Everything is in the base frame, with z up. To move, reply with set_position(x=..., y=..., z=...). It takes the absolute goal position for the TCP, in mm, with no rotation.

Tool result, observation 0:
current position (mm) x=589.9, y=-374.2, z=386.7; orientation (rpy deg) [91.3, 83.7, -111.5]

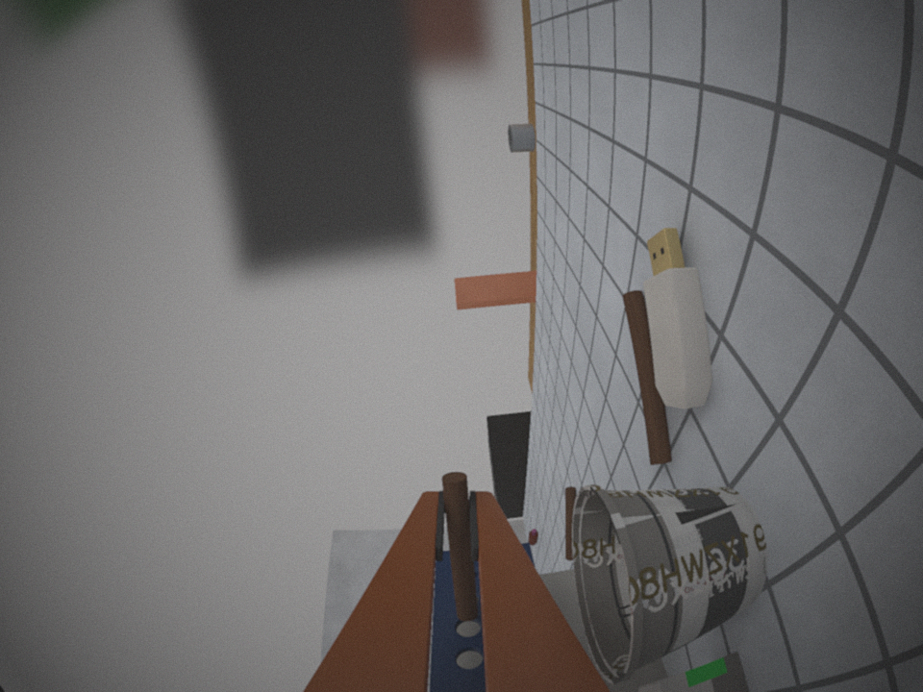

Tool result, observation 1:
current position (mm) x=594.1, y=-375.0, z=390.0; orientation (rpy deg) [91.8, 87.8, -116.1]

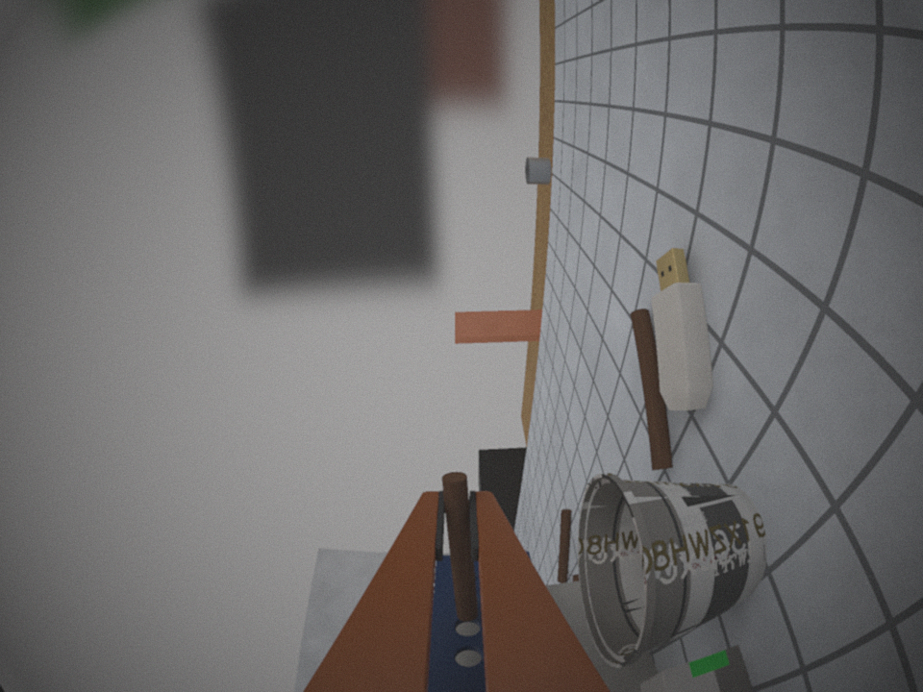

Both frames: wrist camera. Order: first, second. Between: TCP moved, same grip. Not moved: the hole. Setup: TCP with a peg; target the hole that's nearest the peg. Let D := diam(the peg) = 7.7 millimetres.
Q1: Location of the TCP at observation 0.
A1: x=589.9, y=-374.2, z=386.7
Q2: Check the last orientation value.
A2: [91.8, 87.8, -116.1]
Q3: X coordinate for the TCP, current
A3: 594.1
